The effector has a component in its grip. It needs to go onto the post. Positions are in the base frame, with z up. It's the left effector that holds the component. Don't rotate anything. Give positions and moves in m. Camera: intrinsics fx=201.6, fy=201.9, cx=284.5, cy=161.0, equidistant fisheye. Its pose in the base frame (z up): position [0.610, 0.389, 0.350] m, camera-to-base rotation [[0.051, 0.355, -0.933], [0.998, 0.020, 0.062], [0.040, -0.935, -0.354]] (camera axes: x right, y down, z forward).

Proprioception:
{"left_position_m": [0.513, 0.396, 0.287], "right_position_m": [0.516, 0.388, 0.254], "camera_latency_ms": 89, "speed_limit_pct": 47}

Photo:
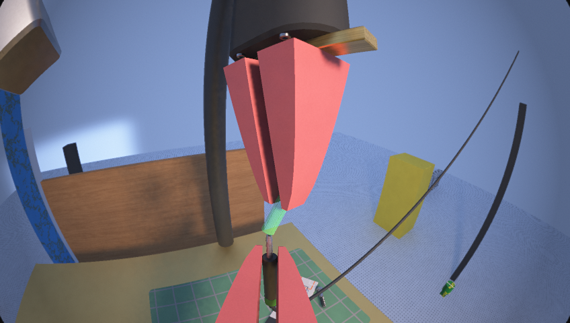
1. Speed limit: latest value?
47%
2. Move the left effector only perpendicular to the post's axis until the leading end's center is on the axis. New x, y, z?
[0.512, 0.397, 0.287]
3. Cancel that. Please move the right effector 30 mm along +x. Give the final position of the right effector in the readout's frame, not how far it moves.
[0.546, 0.388, 0.254]
